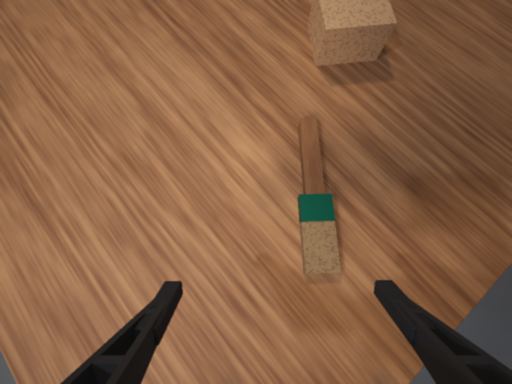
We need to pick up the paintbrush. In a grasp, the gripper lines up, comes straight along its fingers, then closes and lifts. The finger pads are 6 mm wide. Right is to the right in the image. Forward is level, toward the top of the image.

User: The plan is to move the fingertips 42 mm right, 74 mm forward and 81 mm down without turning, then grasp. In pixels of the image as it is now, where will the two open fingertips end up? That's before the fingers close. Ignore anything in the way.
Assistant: (258, 196) and (369, 195)

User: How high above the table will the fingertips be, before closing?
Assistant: 9 mm

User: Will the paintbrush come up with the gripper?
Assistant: Yes

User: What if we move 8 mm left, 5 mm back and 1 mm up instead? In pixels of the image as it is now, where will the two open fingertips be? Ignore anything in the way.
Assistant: (167, 297) and (361, 297)

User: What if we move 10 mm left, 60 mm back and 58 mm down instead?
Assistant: (187, 370) and (334, 370)

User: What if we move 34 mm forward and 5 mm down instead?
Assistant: (190, 228) and (362, 227)

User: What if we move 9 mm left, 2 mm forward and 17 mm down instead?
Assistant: (177, 281) and (346, 280)
